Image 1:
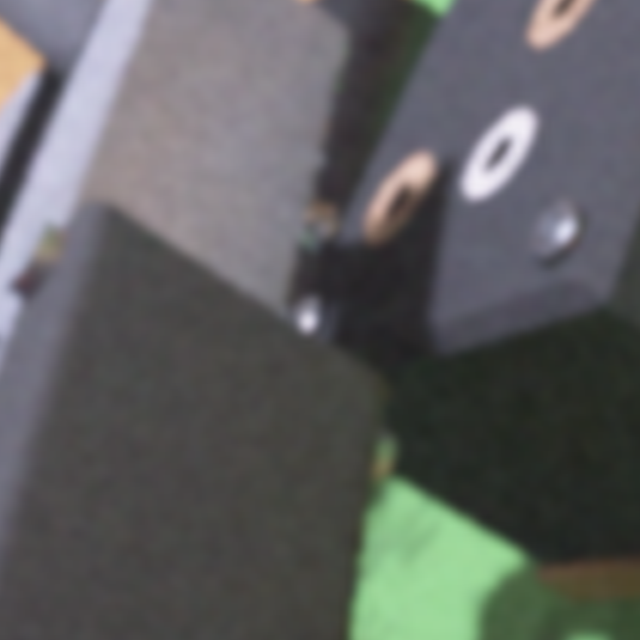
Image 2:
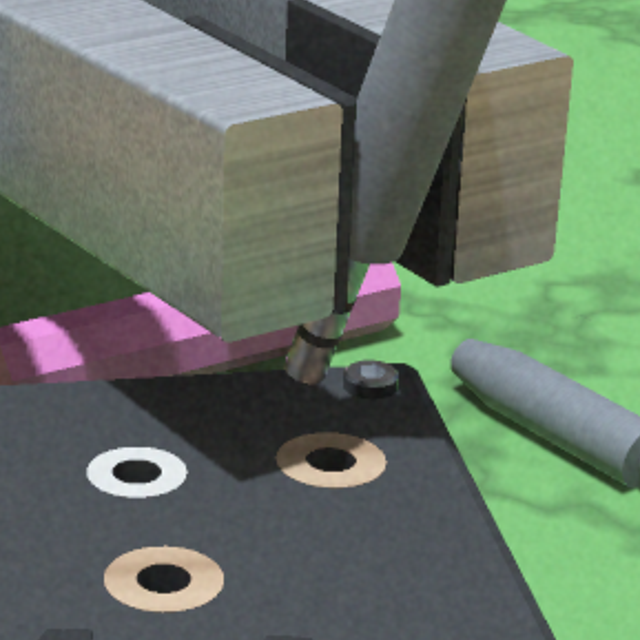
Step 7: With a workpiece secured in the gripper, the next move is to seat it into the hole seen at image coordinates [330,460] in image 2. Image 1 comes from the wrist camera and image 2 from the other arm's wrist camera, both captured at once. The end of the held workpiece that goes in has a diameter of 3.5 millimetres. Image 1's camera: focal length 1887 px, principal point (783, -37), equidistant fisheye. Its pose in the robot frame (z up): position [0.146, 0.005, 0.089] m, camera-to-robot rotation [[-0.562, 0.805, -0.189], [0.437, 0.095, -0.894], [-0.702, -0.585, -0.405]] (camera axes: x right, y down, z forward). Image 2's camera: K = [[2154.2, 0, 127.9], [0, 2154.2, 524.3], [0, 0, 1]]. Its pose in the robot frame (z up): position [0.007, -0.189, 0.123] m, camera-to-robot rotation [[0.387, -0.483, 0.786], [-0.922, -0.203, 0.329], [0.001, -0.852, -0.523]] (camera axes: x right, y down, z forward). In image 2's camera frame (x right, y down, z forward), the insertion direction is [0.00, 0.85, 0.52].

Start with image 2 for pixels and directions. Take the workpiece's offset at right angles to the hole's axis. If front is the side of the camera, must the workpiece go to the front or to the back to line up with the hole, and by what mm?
To the front, 6.8 mm.
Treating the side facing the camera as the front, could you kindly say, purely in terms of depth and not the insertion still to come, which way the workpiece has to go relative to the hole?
Toward the front
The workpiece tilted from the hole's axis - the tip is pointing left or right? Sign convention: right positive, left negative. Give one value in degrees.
-15.4
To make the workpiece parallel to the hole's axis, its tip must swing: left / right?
right
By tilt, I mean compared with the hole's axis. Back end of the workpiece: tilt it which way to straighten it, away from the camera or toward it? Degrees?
Away from the camera, 8.2°
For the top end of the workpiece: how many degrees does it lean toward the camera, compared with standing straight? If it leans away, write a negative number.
+8.2°
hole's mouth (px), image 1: (398, 198)
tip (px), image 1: (333, 241)
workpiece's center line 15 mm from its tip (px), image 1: (189, 124)
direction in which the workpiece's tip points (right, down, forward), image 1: [0.77, 0.63, 0.11]
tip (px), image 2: (302, 375)
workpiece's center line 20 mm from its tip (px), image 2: (382, 171)
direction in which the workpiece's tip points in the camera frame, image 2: [-0.25, 0.73, 0.64]
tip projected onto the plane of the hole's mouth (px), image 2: (300, 417)
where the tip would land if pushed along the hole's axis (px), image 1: (372, 267)
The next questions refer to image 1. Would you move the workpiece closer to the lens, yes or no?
No
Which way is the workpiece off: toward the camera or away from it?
Toward the camera, 4.2 mm.
